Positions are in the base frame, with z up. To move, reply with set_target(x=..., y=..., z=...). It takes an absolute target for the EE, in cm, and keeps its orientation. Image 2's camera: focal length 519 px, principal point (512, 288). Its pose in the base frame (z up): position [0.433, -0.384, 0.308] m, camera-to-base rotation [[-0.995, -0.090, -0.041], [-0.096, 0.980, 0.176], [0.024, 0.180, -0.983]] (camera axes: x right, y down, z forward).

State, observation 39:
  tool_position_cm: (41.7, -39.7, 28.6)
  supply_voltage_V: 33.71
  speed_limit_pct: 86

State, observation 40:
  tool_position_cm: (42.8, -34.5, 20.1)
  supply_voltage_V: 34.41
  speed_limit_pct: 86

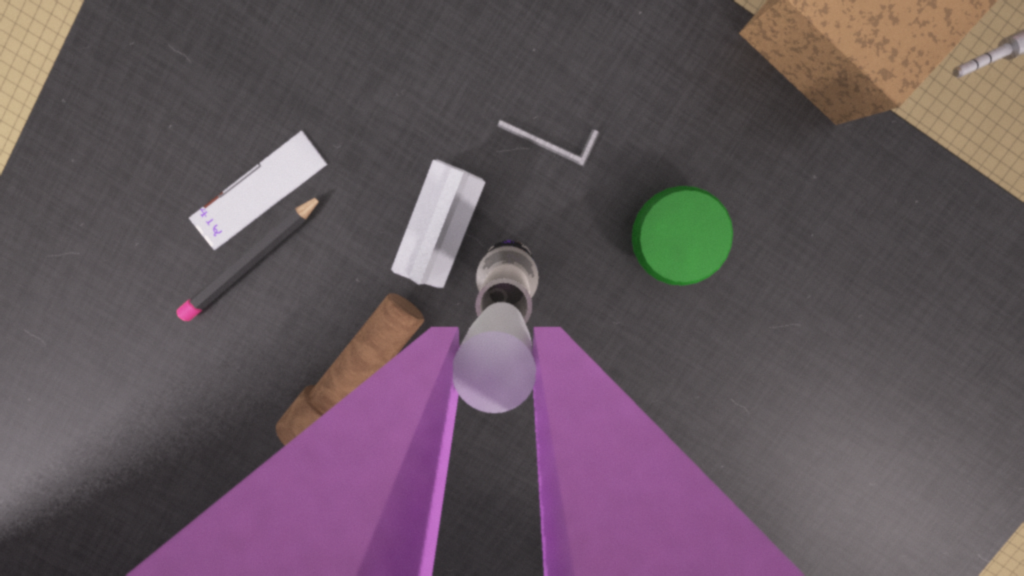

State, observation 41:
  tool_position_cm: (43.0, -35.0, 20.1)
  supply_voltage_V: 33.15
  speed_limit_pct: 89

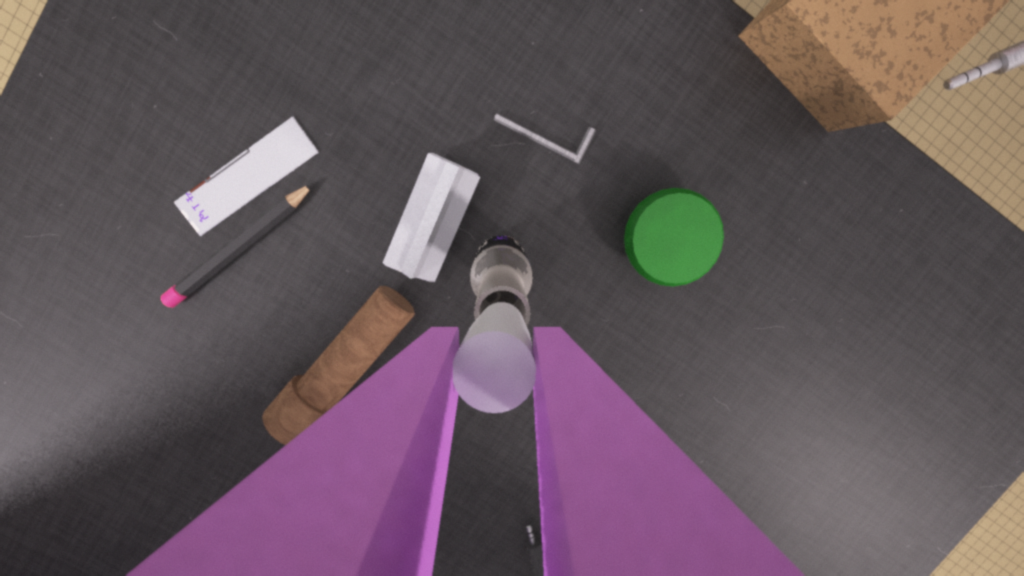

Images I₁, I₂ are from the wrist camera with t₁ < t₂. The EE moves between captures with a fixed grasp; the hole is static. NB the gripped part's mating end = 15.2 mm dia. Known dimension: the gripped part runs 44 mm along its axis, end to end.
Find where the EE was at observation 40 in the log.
(42.8, -34.5, 20.1)

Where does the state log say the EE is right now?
(43.0, -35.0, 20.1)

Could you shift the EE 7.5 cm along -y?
set_target(x=43.0, y=-42.5, z=20.1)
